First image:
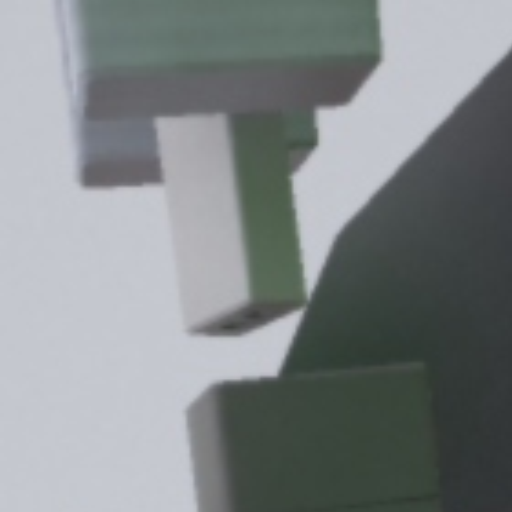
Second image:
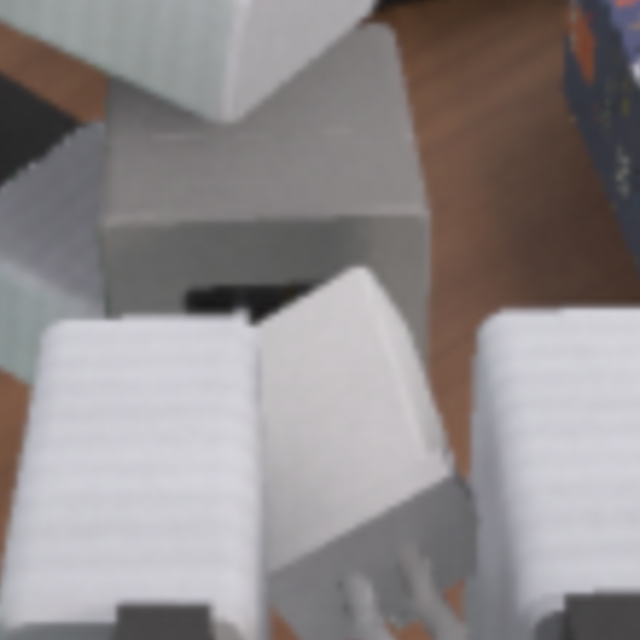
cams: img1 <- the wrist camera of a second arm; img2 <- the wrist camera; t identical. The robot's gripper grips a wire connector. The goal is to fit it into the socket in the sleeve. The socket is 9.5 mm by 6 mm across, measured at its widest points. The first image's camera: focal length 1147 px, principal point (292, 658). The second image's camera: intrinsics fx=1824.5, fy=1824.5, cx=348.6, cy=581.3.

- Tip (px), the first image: (245, 321)
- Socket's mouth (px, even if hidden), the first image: (296, 385)
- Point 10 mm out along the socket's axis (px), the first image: (280, 245)
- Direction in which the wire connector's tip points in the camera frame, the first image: [0.13, 0.99, 0.05]
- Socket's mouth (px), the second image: (268, 329)
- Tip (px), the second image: (315, 337)
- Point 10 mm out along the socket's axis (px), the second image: (274, 431)
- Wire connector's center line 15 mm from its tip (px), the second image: (363, 505)
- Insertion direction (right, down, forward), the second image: [-0.07, -0.66, 0.75]
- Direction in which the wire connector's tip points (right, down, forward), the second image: [-0.17, -0.65, 0.74]
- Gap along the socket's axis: 5.3 mm
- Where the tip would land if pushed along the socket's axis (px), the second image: (311, 285)
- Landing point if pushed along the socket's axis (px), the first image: (253, 392)
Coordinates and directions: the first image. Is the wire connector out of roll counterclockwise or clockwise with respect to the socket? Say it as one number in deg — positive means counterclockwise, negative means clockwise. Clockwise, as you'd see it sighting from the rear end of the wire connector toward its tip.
29
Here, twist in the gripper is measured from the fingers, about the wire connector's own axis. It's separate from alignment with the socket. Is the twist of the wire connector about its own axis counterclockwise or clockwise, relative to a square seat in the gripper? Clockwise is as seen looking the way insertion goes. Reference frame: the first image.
Counterclockwise
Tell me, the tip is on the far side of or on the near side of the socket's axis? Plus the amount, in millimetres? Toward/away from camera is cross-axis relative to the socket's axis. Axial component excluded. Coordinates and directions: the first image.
Far side, 2.0 mm
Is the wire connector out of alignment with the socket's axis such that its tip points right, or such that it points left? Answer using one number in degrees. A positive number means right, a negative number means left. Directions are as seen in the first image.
1
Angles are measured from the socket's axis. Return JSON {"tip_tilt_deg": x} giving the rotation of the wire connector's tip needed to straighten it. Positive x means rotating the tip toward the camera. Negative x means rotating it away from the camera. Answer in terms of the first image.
{"tip_tilt_deg": -6}
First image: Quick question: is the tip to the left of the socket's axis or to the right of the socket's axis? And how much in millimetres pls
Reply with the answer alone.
Left, 3.2 mm
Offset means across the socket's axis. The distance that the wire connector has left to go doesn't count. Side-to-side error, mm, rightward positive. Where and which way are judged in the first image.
-3.2 mm
